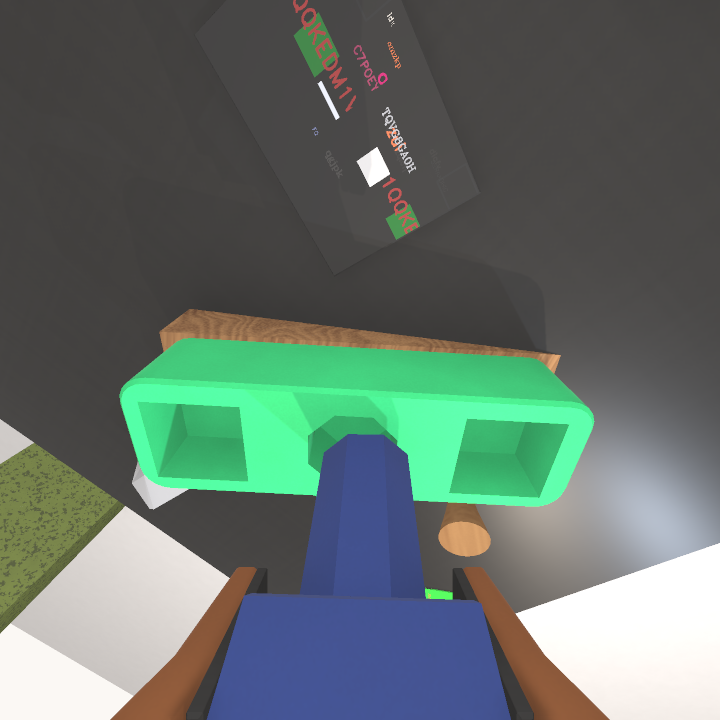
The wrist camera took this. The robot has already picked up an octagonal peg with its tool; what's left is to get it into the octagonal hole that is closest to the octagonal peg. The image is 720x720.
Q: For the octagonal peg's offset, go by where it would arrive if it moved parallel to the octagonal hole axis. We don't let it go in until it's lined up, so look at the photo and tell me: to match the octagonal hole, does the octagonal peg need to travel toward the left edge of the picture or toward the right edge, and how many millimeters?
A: Toward the left edge, 5.1 mm
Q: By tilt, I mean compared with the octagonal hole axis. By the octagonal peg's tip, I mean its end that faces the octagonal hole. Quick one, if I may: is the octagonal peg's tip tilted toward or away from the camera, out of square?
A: Toward
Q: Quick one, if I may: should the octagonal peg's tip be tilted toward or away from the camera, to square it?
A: Away
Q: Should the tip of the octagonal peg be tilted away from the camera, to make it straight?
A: Yes
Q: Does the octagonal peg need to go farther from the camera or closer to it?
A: Farther from the camera, by 1.7 mm.
